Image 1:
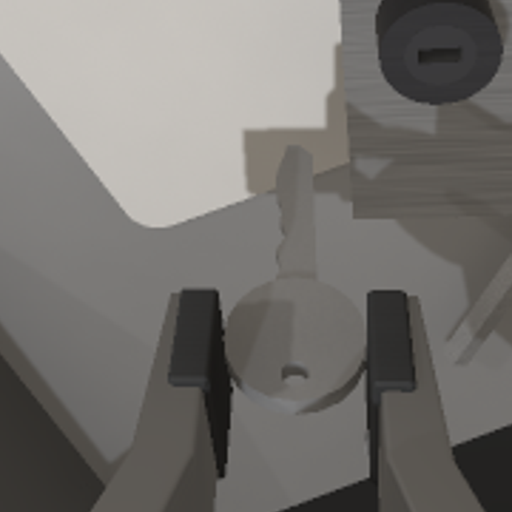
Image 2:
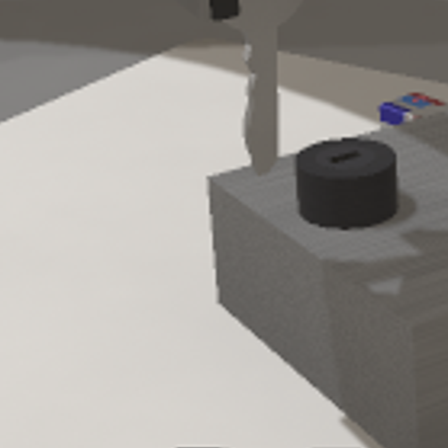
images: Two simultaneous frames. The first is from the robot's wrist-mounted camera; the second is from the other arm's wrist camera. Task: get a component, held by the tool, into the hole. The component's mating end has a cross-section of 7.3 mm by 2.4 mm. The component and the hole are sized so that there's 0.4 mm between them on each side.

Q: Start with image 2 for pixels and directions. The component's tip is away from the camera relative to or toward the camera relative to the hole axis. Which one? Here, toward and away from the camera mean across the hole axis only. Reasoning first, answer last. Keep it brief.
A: Image 2: leading end at (260, 172), hole at (345, 157)
Image 1: leading end at (293, 149), hole at (440, 55)
Let g be the gap along the axis, d the offset away from image 2's camera, and s the offset to the right in image 2
s ≈ -18.3 mm
In image 2 it looks -2.3 mm out along the axis: 0.92 g + 0.39 d + 0.01 s = -2.3
In image 1 it looks 11.9 mm out along the axis: 0.55 g - 0.65 d + 0.53 s = 11.9
Solving: g = 8.7 mm, d = -25.9 mm
Answer: Toward

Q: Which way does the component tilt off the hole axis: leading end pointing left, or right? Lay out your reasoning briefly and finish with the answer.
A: Leading end at (260, 172)
30 mm back along its center line: (258, 38)
If it were straight, that would be at (249, 36)
The difference has a component of 8.5 px right
At about 4.98 px/mm, that's 8.5 / 4.98 = 1.7 mm
Its tail end leans asin(1.7 / 30) = 3° that way, so its leading end points left
Answer: Left

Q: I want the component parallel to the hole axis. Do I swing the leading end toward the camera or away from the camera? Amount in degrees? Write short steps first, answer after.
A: Leading end at (260, 172)
30 mm back along its center line: (258, 38)
If it were straight, that would be at (249, 36)
The difference has a component of 2.0 px toward the camera
At about 1.56 px/mm, that's 2.0 / 1.56 = 1.3 mm
Its tail end leans asin(1.3 / 30) = 2° that way, so its leading end points away from the camera
Answer: 2° toward
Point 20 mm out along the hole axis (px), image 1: (454, 119)
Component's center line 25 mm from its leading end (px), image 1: (294, 250)
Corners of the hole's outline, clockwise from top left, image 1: (418, 49), (462, 47), (462, 61), (418, 63)
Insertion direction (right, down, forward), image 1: [0.09, -0.53, 0.85]
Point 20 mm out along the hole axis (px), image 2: (340, 74)
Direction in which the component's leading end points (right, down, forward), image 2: [0.04, 0.94, 0.34]
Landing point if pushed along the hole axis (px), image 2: (263, 211)
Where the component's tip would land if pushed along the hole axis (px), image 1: (294, 121)
